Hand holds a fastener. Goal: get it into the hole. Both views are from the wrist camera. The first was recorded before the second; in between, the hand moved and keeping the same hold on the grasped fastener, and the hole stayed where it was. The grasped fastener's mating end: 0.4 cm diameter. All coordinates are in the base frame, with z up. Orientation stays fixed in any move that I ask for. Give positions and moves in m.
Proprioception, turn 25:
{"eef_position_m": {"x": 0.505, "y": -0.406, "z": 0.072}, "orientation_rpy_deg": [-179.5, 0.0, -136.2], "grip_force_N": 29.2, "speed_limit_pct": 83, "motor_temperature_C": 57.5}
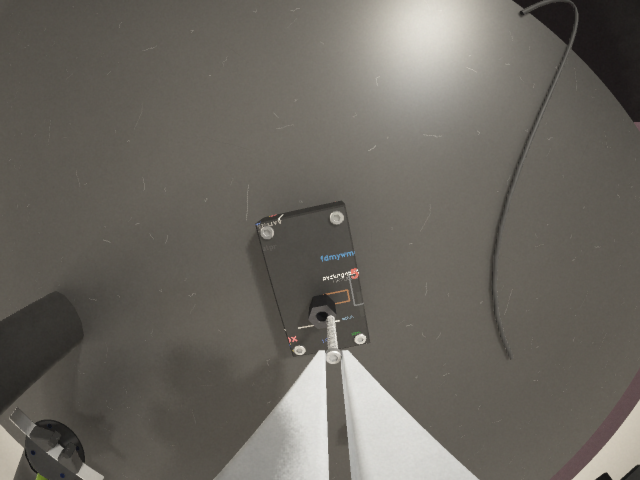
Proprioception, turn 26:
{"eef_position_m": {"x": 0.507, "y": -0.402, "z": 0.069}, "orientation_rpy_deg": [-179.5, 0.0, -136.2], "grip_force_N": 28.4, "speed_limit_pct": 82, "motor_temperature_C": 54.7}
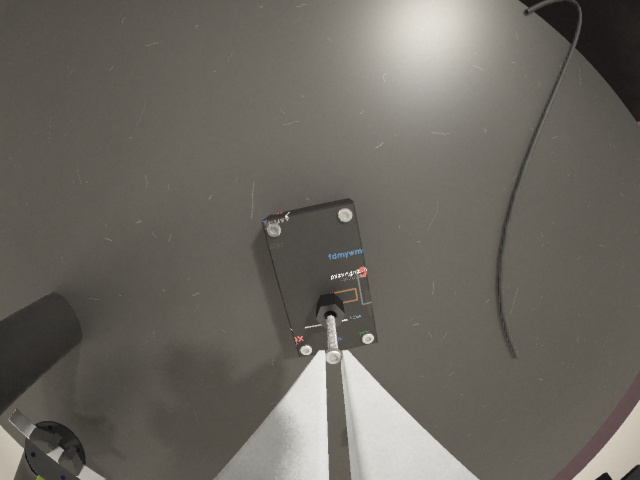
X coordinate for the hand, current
0.507 m

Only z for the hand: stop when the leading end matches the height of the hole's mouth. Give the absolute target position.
{"x": 0.507, "y": -0.402, "z": 0.066}

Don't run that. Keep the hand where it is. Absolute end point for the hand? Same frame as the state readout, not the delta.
{"x": 0.507, "y": -0.402, "z": 0.069}

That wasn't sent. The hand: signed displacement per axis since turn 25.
{"x": 0.002, "y": 0.004, "z": -0.003}
